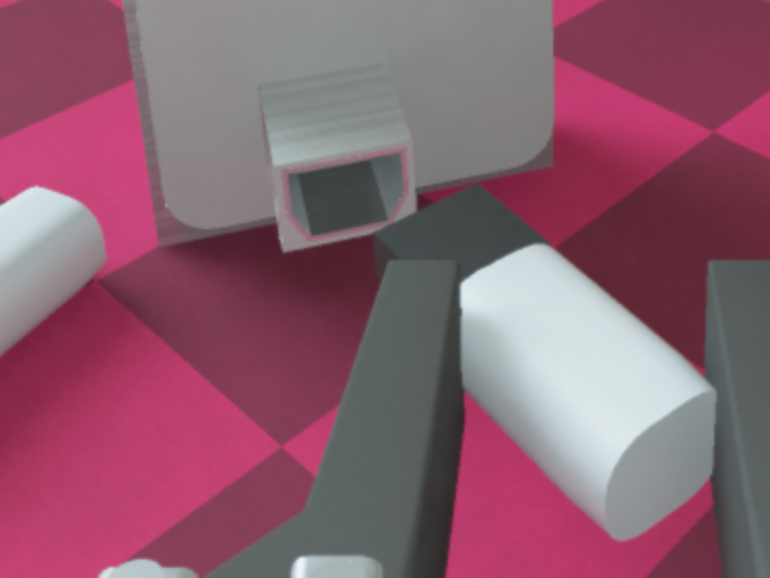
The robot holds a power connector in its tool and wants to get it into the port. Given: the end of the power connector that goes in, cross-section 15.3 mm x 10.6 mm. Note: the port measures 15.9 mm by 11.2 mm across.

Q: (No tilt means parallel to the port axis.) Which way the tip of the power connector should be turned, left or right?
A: It should be turned to the right.

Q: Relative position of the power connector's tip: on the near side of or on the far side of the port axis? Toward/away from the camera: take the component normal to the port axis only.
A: Near side

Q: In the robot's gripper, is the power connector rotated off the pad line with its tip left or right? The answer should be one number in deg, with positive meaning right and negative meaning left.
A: -39

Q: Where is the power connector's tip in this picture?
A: (427, 240)

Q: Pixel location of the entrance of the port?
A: (347, 195)

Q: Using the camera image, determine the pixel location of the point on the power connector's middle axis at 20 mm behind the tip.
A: (522, 329)

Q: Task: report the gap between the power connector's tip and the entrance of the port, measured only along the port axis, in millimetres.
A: 22.7

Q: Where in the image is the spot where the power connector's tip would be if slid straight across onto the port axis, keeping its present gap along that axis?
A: (377, 302)

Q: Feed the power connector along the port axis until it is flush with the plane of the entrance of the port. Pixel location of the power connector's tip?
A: (392, 140)

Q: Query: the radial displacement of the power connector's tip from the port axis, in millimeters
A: 10.3

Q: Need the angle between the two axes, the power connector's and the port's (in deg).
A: 20
